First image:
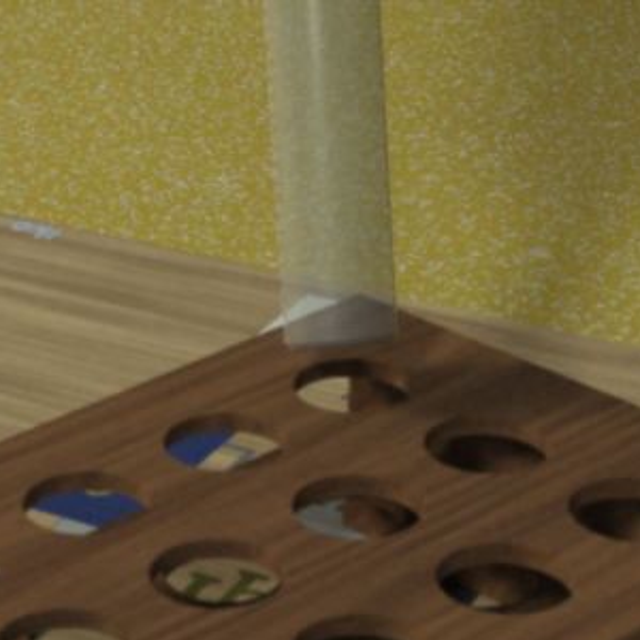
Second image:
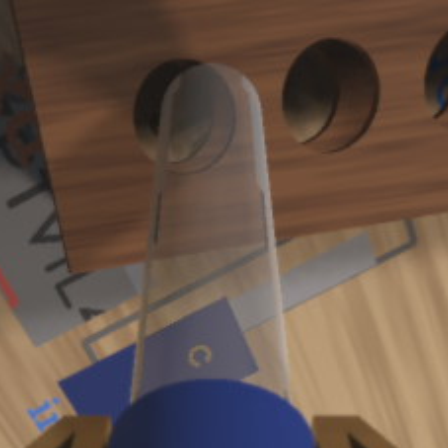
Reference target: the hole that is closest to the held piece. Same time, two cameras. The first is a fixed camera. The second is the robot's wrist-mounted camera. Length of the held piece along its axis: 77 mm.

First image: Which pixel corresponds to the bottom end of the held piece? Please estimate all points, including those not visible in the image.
(341, 346)

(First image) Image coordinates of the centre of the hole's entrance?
(353, 384)

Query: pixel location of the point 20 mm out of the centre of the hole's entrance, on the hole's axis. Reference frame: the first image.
(360, 239)

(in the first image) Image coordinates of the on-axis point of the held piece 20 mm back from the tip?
(332, 185)

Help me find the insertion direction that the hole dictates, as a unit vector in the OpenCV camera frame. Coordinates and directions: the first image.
[0.04, 0.81, 0.58]

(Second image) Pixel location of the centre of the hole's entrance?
(185, 118)

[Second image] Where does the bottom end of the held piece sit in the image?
(211, 115)

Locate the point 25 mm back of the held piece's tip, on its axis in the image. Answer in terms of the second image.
(211, 205)

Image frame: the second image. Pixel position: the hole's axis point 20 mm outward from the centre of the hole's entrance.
(208, 123)

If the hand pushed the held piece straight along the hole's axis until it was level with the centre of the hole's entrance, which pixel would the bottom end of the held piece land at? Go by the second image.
(203, 113)

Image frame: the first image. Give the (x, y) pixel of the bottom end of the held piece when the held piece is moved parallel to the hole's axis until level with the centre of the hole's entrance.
(339, 392)

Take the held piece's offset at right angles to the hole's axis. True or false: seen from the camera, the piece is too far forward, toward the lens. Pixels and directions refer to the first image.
True

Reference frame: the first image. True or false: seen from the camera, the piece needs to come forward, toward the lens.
False

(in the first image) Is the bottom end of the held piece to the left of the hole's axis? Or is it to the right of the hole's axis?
left

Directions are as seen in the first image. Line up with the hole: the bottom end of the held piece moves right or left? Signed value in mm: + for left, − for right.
-1.7

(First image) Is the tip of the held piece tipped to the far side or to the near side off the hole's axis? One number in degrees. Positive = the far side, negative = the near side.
-23

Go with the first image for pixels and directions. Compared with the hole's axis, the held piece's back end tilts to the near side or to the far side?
far side

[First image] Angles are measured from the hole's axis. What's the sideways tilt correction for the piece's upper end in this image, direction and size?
Right, 6°
